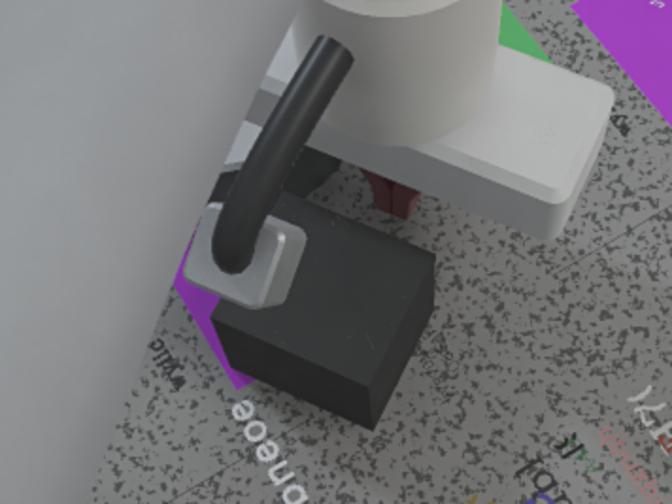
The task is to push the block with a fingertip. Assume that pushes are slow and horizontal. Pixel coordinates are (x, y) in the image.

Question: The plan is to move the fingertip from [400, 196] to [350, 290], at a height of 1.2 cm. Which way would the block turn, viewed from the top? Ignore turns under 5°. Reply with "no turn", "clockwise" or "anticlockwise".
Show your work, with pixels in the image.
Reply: In the image, it goes mostly down.
The center of mass is at [328, 313]. Projected to the push's height, it's at [331, 327].
The push's line passes through the center of mass.
Pushing down, through the center of mass, slides it with almost no turn.
Answer: no turn
